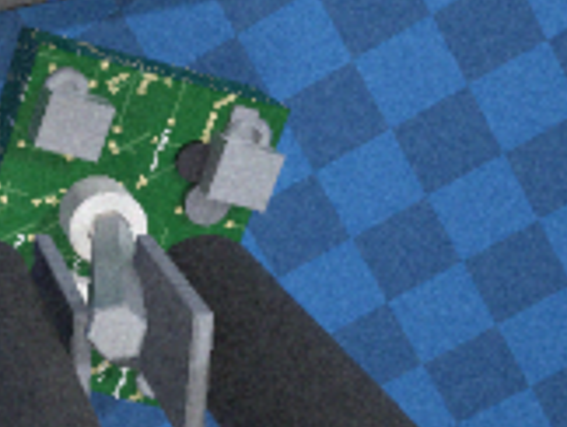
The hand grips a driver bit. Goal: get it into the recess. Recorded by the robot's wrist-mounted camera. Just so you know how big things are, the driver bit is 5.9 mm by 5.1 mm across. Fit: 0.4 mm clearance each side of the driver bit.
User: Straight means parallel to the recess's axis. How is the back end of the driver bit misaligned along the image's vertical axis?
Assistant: Tilted up

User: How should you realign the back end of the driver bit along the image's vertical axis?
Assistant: Tilt it down

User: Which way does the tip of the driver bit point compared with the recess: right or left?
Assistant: Right

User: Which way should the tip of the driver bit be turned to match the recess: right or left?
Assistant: Left

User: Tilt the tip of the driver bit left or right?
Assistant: Left
